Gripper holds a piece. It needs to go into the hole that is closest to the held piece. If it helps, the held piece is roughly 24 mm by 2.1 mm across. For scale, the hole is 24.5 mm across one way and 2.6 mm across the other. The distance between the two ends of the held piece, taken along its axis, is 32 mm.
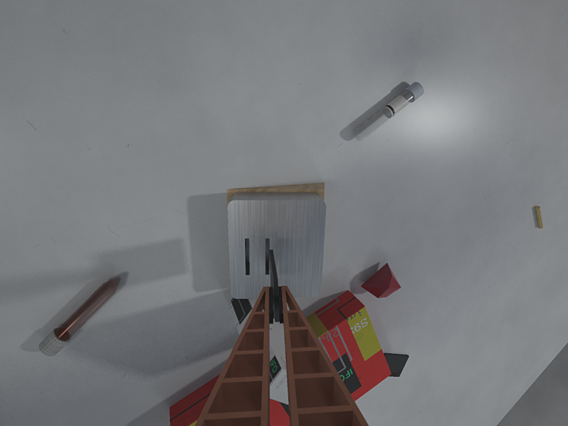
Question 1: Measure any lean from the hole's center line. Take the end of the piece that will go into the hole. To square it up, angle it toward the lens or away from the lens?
Away from the lens
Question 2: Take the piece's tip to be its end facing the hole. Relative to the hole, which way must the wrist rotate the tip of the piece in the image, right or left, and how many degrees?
Right, 2 degrees
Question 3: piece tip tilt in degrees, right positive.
-2
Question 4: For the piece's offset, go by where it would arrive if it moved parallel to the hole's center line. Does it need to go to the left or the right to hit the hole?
left
